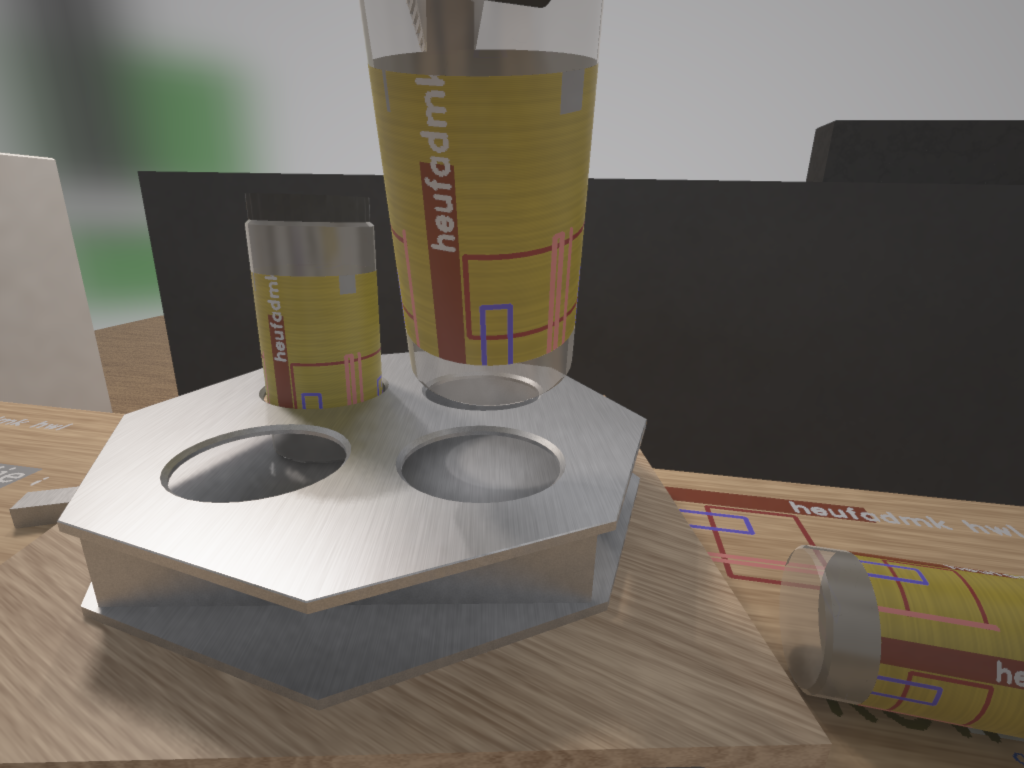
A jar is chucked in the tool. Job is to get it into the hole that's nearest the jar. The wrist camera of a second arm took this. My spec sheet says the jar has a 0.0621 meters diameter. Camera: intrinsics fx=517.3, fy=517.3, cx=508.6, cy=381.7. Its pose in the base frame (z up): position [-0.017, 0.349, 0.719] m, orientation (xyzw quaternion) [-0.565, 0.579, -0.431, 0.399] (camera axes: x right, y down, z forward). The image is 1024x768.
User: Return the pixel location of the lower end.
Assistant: [491, 358]
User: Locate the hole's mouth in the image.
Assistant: [481, 458]
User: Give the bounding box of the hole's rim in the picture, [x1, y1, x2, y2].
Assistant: [400, 427, 560, 499]
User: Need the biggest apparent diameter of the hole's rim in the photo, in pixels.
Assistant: 160
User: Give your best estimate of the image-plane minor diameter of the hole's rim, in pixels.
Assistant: 72
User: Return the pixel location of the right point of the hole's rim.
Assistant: [560, 458]
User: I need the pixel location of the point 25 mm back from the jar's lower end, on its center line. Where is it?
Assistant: [490, 301]
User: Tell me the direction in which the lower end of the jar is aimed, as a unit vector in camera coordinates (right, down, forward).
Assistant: [0.00, 0.79, 0.61]
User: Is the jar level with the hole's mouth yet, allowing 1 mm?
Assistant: no
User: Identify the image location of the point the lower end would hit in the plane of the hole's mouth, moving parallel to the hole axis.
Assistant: [490, 457]
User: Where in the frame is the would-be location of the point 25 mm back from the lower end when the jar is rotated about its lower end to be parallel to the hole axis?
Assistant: [492, 293]
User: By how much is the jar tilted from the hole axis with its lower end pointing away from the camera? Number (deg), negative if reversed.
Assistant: 19
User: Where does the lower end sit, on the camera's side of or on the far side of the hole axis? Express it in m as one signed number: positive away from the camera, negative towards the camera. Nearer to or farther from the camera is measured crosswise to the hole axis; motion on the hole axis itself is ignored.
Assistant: 0.0009
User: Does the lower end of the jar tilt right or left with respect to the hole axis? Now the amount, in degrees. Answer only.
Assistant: 2° right
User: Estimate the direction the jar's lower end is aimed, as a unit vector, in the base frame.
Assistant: [0.33, -0.04, -0.94]
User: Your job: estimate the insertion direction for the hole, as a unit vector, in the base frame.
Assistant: [0.00, 0.00, -1.00]
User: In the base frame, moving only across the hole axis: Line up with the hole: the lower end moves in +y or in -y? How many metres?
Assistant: 0.0035 m +y
